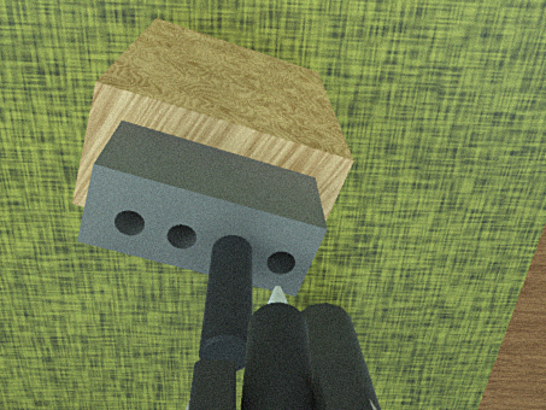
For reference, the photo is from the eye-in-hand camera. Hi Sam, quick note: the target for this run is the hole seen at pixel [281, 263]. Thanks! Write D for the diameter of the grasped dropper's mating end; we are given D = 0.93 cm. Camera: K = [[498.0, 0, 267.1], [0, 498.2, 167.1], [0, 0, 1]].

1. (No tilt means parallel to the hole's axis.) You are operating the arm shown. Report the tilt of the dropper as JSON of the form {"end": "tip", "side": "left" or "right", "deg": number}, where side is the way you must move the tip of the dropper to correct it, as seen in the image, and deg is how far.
{"end": "tip", "side": "left", "deg": 2}
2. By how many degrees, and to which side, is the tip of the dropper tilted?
2° to the right
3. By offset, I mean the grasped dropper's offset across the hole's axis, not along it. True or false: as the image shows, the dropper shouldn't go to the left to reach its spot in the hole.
True
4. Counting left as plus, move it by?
-2 mm
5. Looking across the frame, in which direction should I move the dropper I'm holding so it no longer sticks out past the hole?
To the right.
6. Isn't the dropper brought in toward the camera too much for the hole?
Yes
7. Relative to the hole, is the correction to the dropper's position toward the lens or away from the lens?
Away from the lens
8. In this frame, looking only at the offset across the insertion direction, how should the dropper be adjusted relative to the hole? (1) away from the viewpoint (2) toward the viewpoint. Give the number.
1
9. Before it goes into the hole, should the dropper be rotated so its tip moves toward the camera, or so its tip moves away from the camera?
It should be rotated so its tip moves toward the camera.
